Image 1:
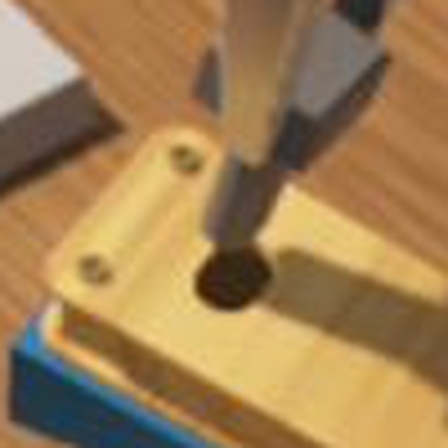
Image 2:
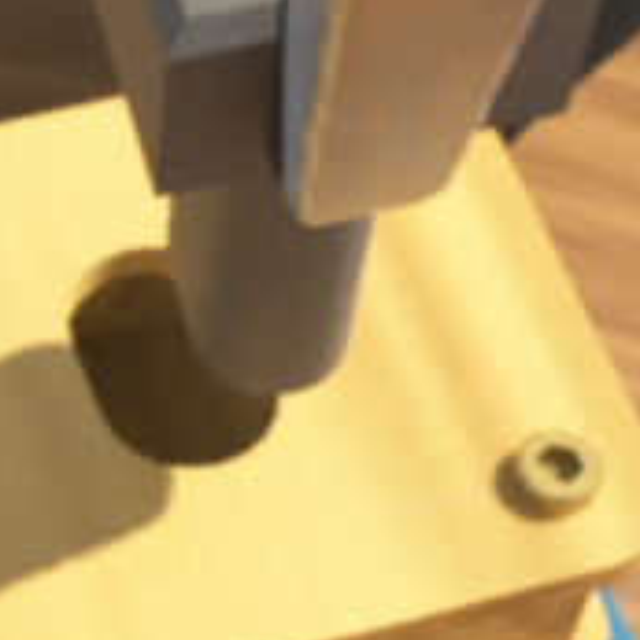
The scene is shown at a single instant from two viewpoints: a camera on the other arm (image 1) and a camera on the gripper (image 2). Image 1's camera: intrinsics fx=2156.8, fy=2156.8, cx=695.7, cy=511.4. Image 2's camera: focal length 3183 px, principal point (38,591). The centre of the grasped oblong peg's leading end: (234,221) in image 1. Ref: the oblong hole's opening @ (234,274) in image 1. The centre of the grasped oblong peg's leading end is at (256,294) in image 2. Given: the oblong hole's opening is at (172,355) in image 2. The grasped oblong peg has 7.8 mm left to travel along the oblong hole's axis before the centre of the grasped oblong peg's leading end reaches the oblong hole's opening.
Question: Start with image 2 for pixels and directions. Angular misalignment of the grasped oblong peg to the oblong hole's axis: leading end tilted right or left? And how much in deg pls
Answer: Right, 1.5 degrees
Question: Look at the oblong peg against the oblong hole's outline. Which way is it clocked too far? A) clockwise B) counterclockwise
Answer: A
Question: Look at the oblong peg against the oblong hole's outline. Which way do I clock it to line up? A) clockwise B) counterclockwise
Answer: B
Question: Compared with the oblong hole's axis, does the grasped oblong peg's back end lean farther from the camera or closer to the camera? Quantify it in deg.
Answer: Closer, 6.8 degrees
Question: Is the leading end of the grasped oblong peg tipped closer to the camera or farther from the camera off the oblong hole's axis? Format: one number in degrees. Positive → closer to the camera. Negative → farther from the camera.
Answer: -6.8
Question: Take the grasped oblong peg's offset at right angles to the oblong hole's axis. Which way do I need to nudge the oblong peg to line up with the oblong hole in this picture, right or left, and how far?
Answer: Left, 4 mm
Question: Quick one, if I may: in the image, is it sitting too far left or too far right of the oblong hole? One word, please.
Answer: right
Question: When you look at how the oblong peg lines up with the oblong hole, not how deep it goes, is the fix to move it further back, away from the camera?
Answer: Yes
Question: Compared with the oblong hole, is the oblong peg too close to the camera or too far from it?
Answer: Too close
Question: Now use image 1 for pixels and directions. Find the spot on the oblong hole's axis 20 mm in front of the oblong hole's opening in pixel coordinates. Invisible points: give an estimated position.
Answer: (252,191)
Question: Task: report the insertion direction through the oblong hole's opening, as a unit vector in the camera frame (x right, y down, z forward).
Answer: [-0.30, 0.46, 0.84]
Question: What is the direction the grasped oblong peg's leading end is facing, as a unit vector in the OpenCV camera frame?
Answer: [-0.40, 0.48, 0.78]
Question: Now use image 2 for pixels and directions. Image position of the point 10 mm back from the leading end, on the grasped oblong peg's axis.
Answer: (272,187)
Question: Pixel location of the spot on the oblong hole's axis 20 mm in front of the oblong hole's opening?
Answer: (214,105)
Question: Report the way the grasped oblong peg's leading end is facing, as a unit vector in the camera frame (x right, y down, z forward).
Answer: [-0.01, 0.40, 0.92]
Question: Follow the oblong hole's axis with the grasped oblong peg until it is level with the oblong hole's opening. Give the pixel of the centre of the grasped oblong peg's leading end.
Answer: (238,383)
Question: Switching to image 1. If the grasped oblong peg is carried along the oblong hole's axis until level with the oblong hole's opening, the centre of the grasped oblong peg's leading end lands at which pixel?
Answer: (227,252)
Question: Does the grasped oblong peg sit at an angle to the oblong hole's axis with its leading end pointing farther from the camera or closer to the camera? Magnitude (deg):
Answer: Closer, 3.4 degrees
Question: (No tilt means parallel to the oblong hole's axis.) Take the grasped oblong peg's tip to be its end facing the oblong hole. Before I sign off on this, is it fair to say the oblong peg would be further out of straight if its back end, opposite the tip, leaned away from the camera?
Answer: Yes
